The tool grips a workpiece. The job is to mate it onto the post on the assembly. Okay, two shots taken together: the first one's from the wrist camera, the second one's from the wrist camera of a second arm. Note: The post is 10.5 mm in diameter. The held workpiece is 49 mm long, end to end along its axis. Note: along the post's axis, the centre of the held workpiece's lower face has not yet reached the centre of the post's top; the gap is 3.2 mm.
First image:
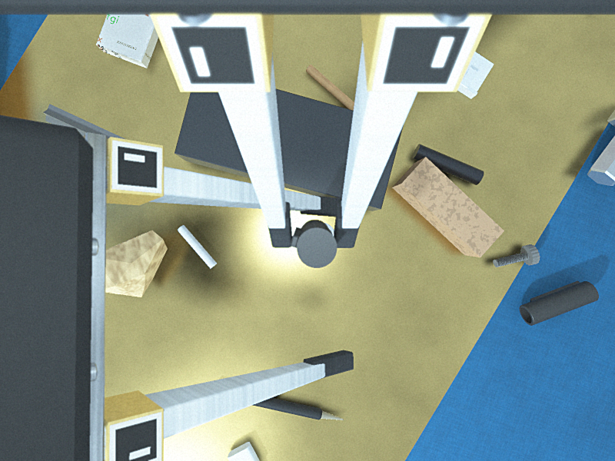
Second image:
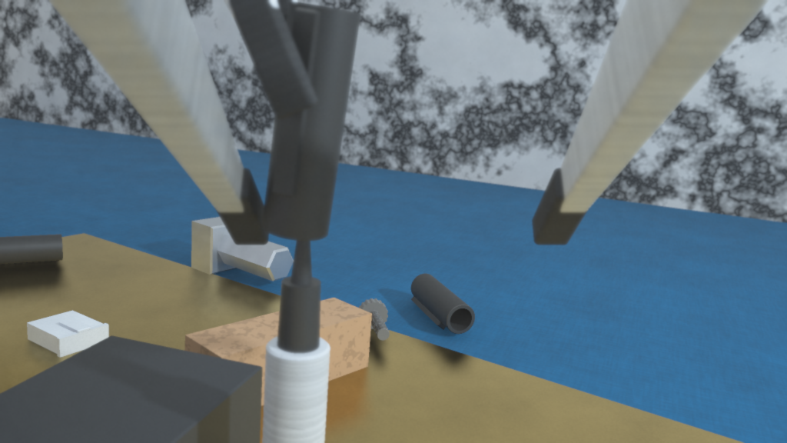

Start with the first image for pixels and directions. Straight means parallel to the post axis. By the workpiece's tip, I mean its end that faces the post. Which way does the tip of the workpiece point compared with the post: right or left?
Right
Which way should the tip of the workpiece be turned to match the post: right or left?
Left
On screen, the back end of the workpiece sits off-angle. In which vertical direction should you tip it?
Up
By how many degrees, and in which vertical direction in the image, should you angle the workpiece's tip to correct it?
5° down
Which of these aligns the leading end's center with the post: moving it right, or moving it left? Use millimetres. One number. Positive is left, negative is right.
-6
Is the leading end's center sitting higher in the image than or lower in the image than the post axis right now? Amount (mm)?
1 mm higher
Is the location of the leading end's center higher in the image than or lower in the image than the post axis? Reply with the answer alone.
higher
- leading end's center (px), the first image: [314, 234]
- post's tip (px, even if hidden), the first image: [325, 236]
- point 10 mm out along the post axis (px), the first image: [327, 237]
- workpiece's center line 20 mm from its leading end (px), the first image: [315, 239]
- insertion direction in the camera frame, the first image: [-0.05, -0.01, 1.00]
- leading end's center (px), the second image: [295, 230]
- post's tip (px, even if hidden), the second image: [303, 237]
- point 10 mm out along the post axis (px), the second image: [305, 197]
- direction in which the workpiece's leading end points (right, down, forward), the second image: [-0.17, 0.95, 0.26]
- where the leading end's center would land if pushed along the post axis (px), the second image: [294, 243]
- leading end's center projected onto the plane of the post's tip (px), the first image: [314, 234]
